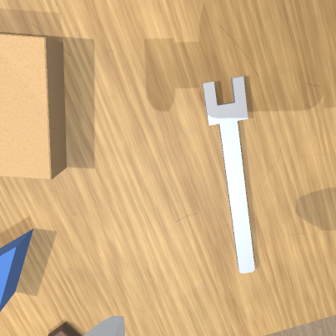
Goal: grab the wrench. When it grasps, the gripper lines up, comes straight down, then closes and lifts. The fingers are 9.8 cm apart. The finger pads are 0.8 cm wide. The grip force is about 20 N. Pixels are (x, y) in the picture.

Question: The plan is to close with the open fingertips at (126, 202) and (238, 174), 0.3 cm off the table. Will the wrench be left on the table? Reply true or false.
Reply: true
